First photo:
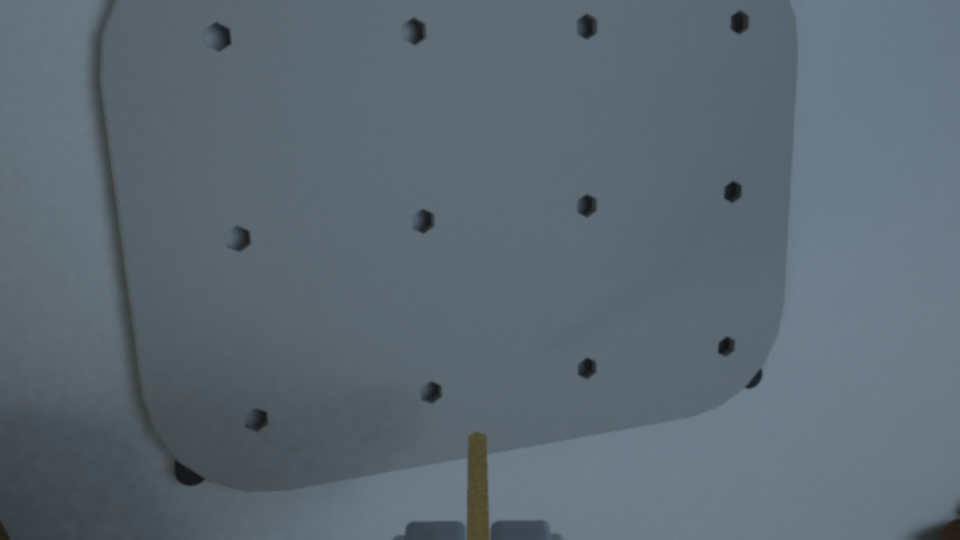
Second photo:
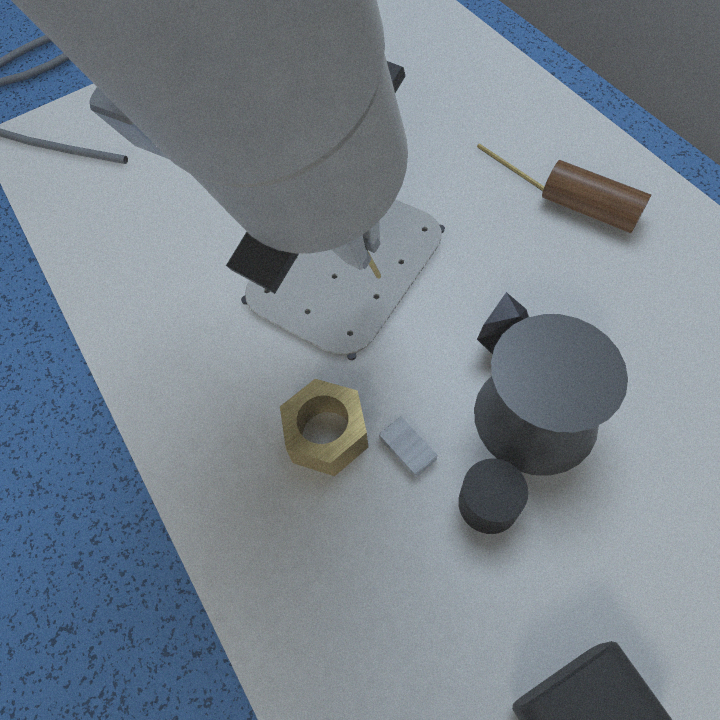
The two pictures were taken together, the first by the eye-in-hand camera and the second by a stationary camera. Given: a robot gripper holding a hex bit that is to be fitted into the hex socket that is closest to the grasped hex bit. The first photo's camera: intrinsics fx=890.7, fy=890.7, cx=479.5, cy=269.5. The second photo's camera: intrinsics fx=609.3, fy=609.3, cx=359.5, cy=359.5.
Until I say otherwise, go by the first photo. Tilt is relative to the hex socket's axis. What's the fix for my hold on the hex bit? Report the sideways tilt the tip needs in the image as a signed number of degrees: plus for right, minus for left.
-18°

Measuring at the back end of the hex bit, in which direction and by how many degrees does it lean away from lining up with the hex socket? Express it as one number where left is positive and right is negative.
+18°

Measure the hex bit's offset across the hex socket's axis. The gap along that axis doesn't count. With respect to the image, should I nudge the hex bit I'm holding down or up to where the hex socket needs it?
up

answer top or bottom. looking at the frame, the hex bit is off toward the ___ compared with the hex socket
bottom

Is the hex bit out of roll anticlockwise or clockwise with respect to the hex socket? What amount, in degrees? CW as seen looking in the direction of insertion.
Clockwise, 1 degree

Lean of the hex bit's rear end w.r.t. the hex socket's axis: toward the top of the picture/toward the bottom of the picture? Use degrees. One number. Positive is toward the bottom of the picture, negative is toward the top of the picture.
1

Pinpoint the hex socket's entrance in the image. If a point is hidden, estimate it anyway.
(431, 392)

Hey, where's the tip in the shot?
(477, 440)

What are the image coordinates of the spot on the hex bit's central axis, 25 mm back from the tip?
(478, 534)

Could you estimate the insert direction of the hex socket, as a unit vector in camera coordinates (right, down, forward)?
[-0.32, -0.23, 0.92]

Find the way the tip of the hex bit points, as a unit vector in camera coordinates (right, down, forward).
[-0.01, -0.26, 0.97]

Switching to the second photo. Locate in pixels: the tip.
(378, 276)

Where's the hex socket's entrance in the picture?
(376, 296)

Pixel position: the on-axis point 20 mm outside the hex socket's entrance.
(375, 275)

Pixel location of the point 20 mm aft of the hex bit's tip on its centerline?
(371, 263)

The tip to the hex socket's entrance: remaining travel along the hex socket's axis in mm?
17.4 mm

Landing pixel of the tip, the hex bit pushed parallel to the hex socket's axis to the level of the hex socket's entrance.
(379, 294)

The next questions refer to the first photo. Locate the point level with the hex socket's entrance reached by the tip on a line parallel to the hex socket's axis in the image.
(443, 397)

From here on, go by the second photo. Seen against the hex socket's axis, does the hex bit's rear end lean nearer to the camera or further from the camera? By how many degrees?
Nearer, 16 degrees

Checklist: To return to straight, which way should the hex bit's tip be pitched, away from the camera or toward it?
The tip should be pitched 16° toward the camera.
